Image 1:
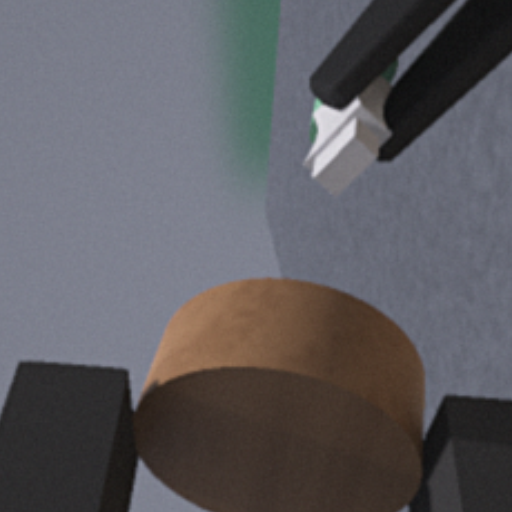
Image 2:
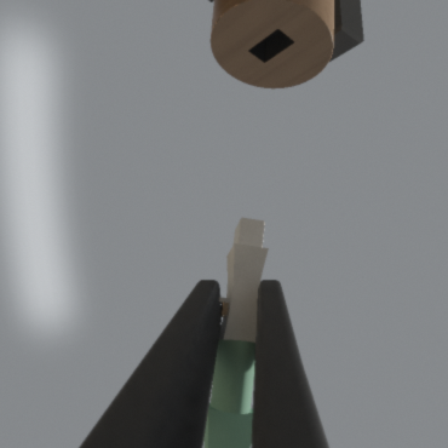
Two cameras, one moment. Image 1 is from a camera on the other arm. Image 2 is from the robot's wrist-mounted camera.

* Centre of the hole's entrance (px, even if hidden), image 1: [297, 375]
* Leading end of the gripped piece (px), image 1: [344, 167]
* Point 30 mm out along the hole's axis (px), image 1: [321, 251]
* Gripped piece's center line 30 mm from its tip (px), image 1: [350, 111]
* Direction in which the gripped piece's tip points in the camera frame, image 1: [-0.11, 0.69, -0.72]
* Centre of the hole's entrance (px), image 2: [271, 46]
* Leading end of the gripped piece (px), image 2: [249, 224]
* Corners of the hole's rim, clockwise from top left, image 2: [247, 50], [278, 28], [295, 42], [264, 63]
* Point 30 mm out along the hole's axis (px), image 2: [266, 125]
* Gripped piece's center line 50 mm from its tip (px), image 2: [231, 388]
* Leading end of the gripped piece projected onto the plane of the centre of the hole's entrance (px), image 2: [260, 50]
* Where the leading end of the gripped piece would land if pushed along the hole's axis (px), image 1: [302, 392]
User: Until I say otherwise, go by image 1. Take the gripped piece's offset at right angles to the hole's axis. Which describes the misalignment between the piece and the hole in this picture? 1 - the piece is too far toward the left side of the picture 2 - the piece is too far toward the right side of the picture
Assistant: 2
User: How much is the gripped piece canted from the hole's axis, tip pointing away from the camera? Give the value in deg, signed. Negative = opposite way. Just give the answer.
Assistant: -6.5
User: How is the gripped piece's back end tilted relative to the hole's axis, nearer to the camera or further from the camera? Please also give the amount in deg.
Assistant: Further, 6.5°
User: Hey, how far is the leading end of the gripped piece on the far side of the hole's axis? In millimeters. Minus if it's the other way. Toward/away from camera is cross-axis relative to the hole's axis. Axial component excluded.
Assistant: 3.9
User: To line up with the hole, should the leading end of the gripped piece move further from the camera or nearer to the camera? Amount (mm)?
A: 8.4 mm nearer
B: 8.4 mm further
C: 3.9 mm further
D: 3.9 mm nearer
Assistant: D
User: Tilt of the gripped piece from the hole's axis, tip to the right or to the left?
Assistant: Right
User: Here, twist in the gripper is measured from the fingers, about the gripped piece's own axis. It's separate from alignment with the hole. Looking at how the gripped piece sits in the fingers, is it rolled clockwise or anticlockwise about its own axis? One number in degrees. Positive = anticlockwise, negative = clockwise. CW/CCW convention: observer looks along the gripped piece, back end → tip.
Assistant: -10.9
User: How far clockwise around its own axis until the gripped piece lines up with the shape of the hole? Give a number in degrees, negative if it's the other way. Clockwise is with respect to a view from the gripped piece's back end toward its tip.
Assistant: 32.8
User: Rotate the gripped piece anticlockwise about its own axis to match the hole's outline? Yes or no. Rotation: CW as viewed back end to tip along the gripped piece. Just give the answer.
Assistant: No
